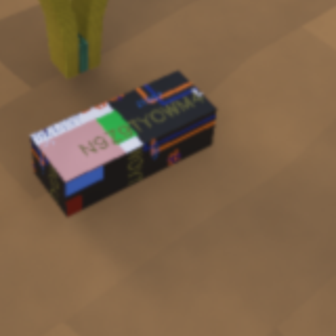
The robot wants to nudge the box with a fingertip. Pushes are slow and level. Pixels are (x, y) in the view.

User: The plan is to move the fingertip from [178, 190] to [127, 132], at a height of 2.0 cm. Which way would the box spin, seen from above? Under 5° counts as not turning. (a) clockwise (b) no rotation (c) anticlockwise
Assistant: b
